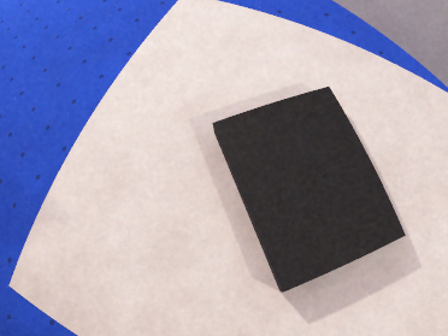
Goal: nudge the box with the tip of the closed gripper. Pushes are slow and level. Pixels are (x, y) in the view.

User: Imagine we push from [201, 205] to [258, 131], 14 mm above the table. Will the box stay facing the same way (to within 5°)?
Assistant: No.
